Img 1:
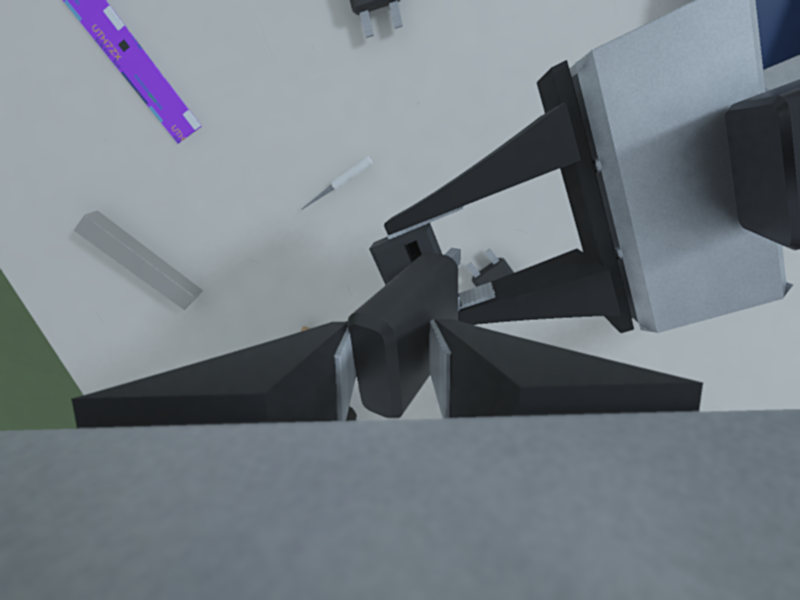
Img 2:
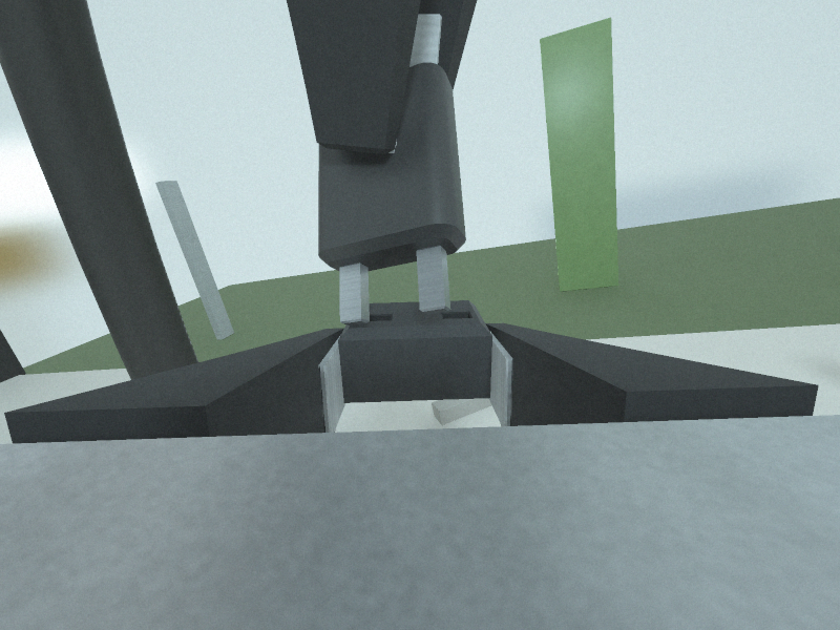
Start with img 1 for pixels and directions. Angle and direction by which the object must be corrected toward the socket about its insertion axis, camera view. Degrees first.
23° counterclockwise
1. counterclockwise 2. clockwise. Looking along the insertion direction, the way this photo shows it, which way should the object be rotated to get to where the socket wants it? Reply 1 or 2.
1
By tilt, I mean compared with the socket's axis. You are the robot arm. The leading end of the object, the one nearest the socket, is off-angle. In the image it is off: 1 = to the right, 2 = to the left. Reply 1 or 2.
1
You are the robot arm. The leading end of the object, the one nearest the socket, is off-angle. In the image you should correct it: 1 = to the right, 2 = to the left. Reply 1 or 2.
2
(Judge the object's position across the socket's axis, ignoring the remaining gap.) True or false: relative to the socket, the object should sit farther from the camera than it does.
False
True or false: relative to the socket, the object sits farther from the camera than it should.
True
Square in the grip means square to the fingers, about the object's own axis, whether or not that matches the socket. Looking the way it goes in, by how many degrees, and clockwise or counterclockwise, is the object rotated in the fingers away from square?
It's rotated 4° counterclockwise away from square.
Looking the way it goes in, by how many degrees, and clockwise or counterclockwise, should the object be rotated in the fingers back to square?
It should be rotated 4° clockwise back to square.
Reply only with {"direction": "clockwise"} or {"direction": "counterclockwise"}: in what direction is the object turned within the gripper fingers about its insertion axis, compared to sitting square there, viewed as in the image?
{"direction": "counterclockwise"}
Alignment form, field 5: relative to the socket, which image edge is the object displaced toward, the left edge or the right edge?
Right edge
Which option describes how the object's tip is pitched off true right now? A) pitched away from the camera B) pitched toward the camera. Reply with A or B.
B
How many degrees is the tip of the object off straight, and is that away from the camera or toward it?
7°, toward the camera
